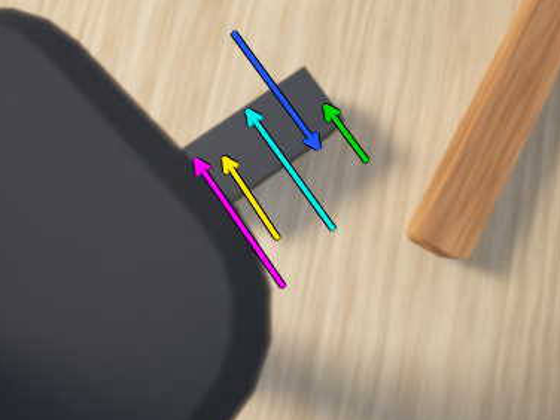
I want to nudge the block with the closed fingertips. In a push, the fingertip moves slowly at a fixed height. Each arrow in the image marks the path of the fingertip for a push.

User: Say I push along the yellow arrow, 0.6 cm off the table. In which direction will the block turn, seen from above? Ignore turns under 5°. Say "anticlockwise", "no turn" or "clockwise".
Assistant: clockwise

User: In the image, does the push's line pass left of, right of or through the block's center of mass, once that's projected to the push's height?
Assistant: Left of it

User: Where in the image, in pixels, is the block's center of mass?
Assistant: [259, 142]

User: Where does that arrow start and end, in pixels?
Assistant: From [277, 237] to [224, 158]
